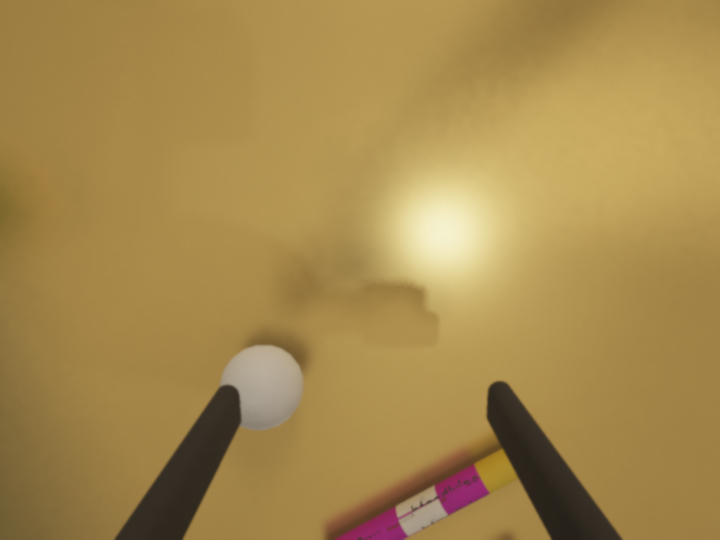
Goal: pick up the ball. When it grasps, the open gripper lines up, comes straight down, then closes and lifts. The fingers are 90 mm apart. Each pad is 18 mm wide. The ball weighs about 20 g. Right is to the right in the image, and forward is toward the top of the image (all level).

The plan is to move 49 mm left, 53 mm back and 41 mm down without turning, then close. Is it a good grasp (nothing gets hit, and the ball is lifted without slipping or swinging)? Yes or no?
No
